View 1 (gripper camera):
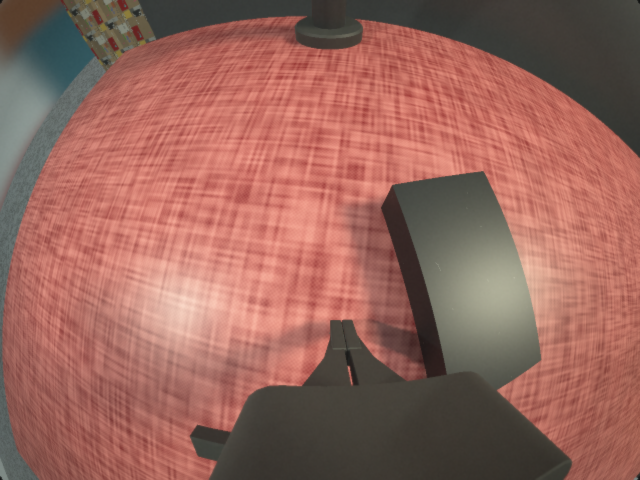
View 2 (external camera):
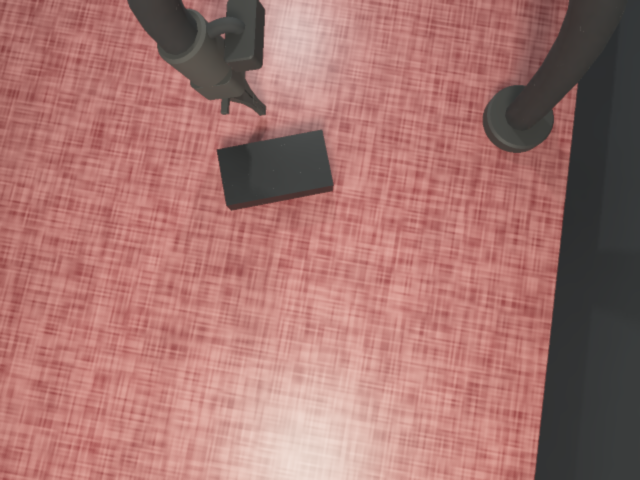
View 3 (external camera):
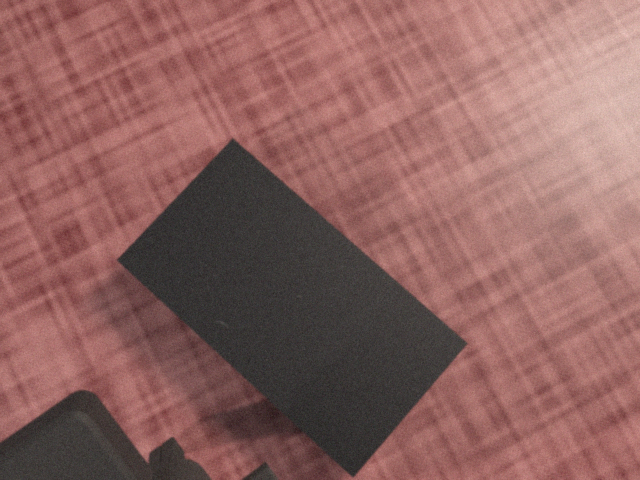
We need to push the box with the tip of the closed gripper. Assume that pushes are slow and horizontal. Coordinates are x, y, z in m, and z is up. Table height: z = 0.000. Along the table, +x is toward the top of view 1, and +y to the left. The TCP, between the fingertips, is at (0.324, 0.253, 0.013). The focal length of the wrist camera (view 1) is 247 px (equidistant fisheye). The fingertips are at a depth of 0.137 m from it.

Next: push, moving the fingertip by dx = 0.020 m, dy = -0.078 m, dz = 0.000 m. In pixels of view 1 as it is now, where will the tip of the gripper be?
(458, 287)

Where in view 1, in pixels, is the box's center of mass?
(468, 284)

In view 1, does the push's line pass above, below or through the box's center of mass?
Through it

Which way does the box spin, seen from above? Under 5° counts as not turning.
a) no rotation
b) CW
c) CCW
a

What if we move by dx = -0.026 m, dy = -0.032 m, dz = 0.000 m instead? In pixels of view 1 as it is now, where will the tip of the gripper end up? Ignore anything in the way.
(394, 366)

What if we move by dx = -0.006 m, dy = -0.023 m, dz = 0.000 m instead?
(380, 335)

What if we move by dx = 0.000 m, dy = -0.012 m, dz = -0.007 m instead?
(359, 326)

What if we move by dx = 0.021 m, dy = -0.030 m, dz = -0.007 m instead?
(387, 291)
